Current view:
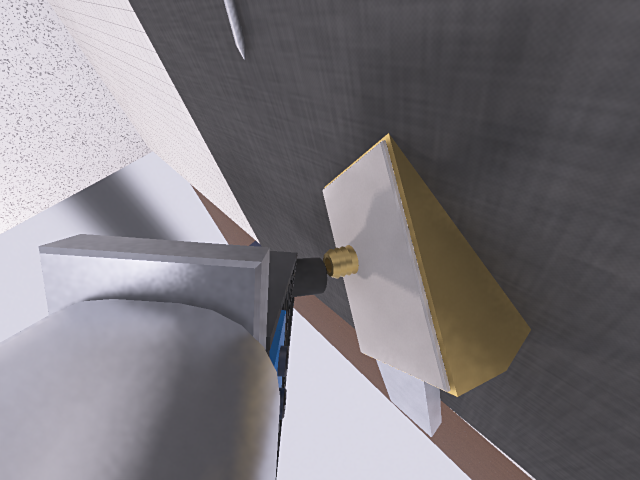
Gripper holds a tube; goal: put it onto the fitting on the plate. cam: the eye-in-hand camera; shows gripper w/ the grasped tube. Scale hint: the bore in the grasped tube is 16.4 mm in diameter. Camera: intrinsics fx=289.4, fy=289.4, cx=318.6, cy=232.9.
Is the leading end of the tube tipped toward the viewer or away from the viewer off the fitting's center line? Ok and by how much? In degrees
Away, 4.1°

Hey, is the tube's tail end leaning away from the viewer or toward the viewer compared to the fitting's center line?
Toward

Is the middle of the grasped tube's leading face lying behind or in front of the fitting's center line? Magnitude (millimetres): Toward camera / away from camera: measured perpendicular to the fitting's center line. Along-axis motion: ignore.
Behind, 9.2 mm

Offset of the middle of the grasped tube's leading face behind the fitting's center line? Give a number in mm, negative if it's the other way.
9.2

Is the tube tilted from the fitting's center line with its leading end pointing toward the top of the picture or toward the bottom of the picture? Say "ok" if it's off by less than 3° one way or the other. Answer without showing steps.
Down

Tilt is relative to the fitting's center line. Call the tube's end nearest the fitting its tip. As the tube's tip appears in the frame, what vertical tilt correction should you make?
Tip tilted up
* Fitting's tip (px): (328, 265)
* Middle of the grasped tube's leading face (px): (319, 275)
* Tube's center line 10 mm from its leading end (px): (302, 276)
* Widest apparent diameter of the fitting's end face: 24 px
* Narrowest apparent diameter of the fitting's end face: 9 px
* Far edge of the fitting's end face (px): (324, 266)
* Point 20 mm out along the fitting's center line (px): (292, 274)
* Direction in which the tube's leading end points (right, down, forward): [0.91, -0.02, 0.41]
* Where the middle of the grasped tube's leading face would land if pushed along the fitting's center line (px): (324, 274)
